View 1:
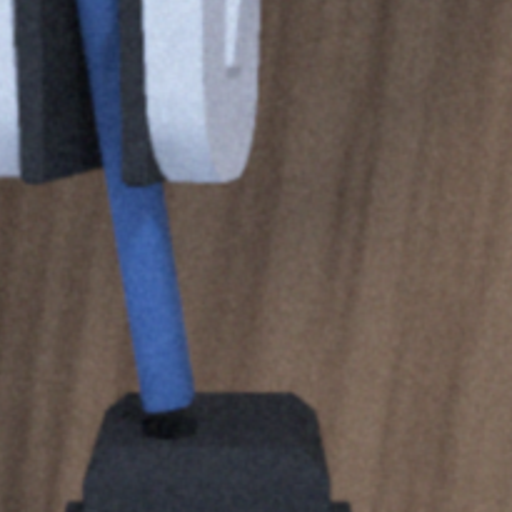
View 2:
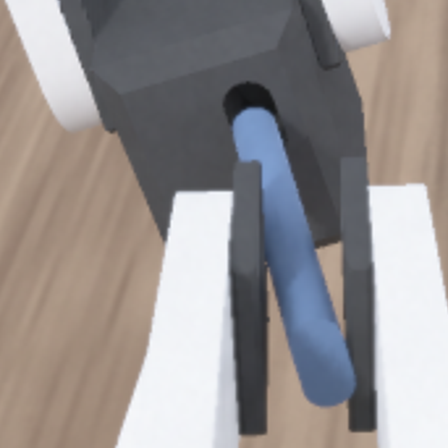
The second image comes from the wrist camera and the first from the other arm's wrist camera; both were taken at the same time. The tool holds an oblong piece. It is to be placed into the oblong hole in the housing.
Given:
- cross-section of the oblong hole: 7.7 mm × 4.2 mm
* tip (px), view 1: (169, 400)
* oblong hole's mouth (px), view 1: (168, 427)
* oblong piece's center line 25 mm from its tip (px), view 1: (115, 64)
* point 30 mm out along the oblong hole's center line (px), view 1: (165, 14)
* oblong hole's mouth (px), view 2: (255, 122)
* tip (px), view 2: (259, 146)
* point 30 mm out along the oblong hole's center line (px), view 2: (248, 329)
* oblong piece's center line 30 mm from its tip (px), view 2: (316, 343)
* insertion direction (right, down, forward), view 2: [-0.02, -0.46, 0.89]
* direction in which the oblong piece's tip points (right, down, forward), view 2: [-0.16, -0.42, 0.89]
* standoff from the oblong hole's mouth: 1.8 mm
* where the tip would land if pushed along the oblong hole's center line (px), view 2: (260, 136)
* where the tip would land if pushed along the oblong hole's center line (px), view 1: (169, 423)
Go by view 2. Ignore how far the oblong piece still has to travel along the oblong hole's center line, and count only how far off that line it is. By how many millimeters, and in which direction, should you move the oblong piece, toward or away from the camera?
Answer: 1.3 mm toward the camera
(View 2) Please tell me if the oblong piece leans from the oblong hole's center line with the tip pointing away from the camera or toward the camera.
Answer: away
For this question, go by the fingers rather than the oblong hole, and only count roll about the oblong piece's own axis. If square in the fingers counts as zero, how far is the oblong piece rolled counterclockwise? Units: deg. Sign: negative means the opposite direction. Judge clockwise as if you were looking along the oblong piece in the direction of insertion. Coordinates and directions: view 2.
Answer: 13
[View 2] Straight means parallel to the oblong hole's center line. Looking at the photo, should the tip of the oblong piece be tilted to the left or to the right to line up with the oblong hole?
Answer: To the right.
